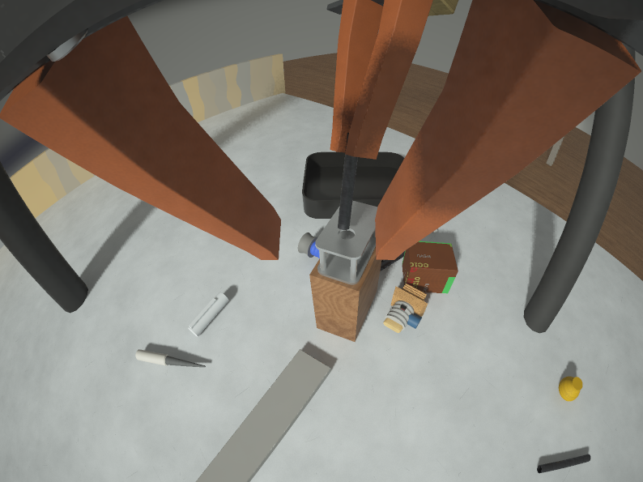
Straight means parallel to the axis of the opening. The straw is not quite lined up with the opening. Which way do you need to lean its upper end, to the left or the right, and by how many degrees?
To the left, 5°
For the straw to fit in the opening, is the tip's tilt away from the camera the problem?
No
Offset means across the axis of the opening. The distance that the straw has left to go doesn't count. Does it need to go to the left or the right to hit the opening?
right
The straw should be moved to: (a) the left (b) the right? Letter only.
b
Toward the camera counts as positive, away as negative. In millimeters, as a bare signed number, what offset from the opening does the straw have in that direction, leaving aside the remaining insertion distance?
2
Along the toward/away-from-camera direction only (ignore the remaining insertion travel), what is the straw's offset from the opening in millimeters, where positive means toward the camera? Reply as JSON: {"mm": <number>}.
{"mm": 2}
